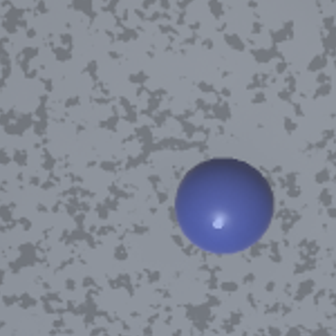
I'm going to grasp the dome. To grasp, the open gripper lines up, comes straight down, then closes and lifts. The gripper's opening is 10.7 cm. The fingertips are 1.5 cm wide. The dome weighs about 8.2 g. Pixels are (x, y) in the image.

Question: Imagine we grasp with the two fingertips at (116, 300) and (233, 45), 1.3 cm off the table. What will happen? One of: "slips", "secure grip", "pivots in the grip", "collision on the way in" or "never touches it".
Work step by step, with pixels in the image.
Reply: Way in: clear.
Between the pads: nothing. They close 0.1 cm short of it.
Answer: never touches it
